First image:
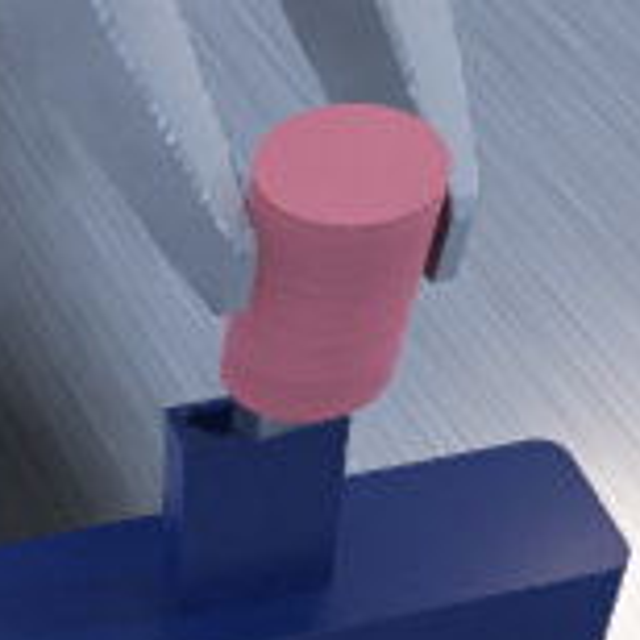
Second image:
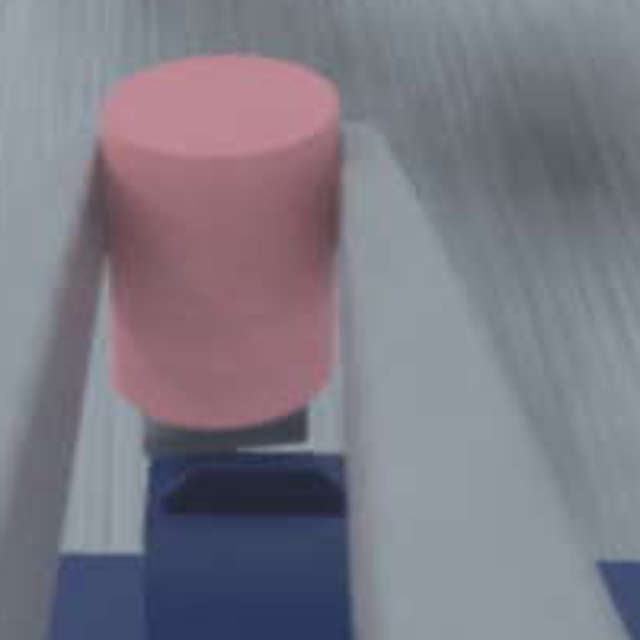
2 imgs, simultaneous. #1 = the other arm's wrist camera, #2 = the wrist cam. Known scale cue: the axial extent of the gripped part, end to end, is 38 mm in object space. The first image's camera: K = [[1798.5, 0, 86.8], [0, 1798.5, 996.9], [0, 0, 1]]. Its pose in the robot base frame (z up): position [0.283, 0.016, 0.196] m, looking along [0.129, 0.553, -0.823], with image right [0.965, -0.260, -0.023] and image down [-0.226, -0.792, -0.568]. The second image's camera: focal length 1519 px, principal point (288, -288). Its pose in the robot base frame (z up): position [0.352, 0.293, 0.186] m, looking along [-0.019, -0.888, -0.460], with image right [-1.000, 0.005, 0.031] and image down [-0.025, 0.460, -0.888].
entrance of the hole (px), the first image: (257, 412)
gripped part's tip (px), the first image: (295, 419)
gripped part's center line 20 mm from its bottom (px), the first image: (322, 296)
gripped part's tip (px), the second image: (225, 440)
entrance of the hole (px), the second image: (258, 489)
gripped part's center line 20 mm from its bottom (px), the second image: (222, 270)
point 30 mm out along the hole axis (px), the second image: (266, 269)
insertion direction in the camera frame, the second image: [-0.03, 0.89, 0.46]
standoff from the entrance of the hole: 0.0013 m
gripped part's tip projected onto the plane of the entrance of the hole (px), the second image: (224, 449)
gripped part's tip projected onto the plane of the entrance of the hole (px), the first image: (294, 428)
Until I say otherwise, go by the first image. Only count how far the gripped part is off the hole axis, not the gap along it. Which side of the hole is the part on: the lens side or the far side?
the lens side
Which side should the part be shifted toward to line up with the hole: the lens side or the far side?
the far side
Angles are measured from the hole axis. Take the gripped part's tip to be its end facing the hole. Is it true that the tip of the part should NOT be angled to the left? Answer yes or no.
yes
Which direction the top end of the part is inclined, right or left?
It is inclined to the right.
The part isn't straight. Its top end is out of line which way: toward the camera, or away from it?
toward
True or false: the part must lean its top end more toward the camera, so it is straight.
False
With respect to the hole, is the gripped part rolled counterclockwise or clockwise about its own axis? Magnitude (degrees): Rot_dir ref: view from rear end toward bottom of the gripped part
7° counterclockwise
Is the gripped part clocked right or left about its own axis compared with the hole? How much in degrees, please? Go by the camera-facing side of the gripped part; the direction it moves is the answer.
7° right
